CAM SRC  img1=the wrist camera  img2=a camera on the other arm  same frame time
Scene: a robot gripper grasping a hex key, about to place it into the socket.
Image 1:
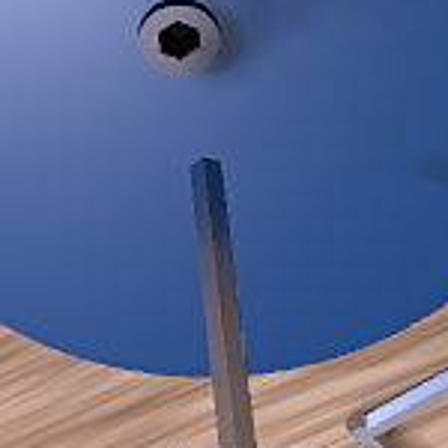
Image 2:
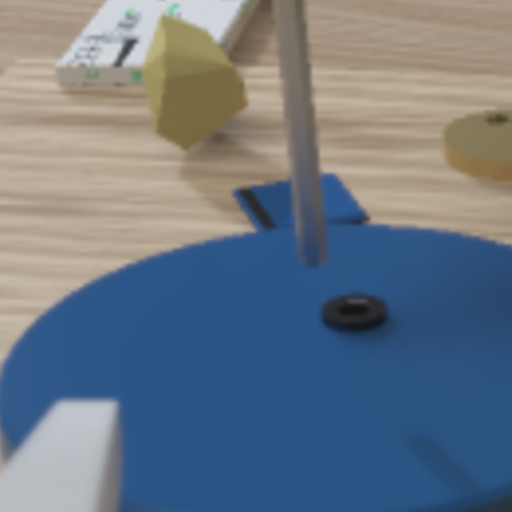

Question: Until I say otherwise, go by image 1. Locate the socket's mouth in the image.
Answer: (179, 41)
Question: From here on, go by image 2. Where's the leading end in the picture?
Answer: (314, 262)
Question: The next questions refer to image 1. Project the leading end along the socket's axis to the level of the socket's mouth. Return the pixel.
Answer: (204, 111)
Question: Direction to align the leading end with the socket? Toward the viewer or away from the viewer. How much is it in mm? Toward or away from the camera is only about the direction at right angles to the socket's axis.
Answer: Toward, 9 mm
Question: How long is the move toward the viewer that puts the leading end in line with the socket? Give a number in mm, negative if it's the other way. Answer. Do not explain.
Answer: 9
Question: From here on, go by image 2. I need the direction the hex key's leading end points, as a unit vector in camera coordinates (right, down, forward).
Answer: [0.08, 0.85, 0.51]
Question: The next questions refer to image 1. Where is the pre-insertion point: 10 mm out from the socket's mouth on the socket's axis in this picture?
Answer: (180, 93)
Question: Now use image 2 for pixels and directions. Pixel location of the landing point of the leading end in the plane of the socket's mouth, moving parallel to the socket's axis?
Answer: (318, 338)
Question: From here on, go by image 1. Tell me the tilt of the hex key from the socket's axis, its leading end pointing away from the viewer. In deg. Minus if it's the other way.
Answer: -5
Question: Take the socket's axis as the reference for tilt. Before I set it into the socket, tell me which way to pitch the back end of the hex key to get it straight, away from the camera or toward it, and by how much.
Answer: Toward the camera by 5°
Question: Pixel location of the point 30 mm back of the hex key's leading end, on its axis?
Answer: (230, 381)
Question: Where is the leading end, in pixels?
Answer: (206, 168)
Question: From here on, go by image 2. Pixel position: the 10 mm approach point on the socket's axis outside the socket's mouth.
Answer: (350, 238)
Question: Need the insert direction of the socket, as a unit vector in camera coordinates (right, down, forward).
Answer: [0.06, 0.90, 0.43]
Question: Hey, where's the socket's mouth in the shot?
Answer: (354, 308)
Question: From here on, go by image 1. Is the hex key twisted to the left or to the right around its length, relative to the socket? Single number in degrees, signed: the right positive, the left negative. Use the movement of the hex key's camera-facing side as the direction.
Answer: -5
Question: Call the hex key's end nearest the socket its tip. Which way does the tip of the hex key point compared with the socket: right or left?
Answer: Left
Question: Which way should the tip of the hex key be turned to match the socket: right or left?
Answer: Right
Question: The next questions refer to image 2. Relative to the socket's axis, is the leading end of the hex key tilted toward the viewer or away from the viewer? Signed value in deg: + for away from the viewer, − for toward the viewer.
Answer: 6
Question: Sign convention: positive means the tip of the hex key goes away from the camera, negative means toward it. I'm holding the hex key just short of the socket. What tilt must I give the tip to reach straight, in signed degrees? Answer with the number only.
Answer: -6
